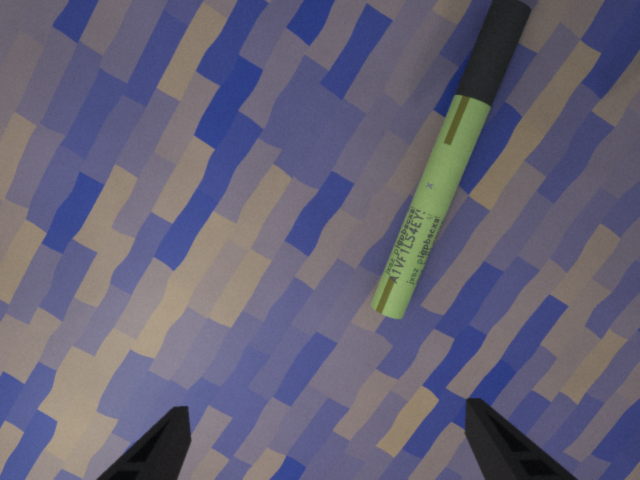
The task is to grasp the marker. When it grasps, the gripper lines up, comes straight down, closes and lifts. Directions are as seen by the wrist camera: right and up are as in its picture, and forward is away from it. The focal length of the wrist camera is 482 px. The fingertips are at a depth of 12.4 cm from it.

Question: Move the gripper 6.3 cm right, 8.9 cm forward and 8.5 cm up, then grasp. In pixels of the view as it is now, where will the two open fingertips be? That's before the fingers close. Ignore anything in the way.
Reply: (387, 154) and (547, 149)

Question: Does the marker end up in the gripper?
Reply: Yes.

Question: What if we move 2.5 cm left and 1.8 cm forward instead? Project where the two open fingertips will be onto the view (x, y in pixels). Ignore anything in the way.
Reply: (121, 400) and (361, 393)

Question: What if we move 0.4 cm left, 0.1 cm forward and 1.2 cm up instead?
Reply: (175, 376) and (449, 369)

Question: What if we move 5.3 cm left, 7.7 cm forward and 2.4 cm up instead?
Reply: (112, 295) and (282, 290)

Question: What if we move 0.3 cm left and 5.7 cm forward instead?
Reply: (222, 366) and (411, 361)

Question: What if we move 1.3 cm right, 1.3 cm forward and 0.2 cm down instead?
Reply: (247, 414) and (497, 408)

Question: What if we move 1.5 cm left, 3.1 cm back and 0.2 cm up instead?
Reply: (67, 474) and (434, 464)

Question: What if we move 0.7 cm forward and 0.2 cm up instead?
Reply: (196, 405) and (457, 397)
